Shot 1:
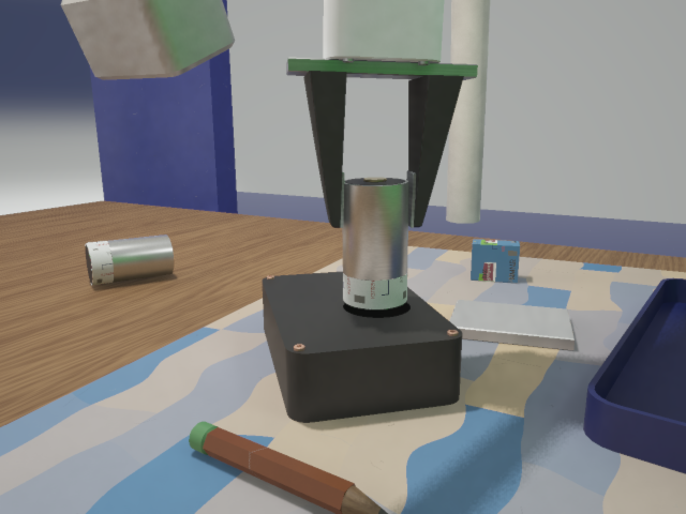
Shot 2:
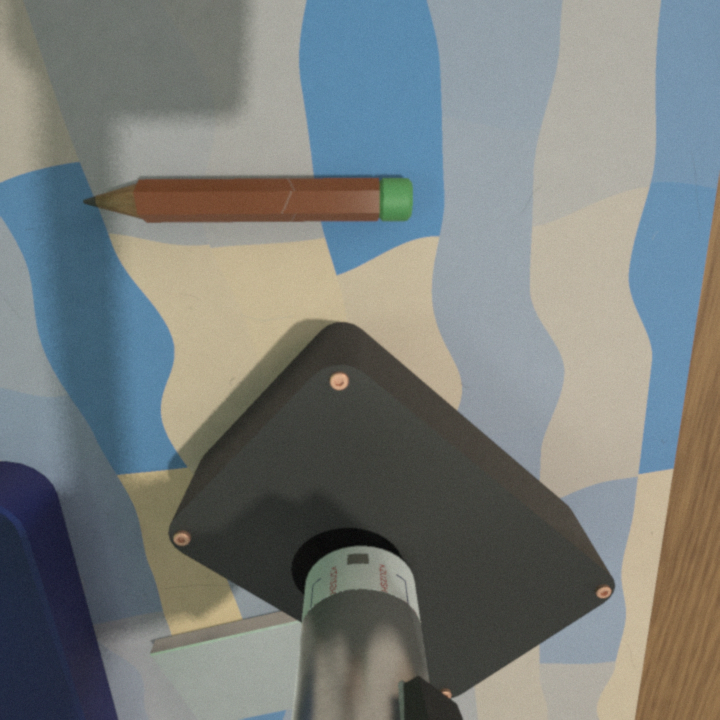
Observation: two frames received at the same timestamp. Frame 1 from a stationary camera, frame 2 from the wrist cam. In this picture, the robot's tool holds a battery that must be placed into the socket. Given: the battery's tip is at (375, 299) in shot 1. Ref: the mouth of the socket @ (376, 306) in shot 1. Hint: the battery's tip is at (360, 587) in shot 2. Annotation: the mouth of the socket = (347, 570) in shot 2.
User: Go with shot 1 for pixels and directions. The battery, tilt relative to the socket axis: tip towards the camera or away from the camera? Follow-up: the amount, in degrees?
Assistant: away, 1°
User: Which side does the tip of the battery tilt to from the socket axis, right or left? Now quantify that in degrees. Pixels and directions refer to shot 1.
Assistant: 0°
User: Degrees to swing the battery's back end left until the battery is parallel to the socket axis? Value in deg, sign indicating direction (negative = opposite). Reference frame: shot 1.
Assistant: 0
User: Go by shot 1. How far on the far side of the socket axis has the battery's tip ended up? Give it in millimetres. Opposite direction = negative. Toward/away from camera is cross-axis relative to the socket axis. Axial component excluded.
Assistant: 6
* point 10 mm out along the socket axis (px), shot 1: (376, 287)
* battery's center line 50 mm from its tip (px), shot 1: (375, 203)
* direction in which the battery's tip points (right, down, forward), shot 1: [0.02, 0.97, 0.25]
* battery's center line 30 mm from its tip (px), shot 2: (362, 688)
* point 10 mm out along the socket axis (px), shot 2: (347, 599)
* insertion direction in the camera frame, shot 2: [-0.02, -0.41, 0.91]
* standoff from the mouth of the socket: 2 mm
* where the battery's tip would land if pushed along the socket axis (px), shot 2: (360, 581)
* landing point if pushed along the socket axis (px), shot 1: (375, 302)
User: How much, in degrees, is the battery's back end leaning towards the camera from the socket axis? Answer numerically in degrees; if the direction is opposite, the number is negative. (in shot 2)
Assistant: 1
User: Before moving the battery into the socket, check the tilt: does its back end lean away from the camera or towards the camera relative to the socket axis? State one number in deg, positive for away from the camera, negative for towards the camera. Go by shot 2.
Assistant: -1
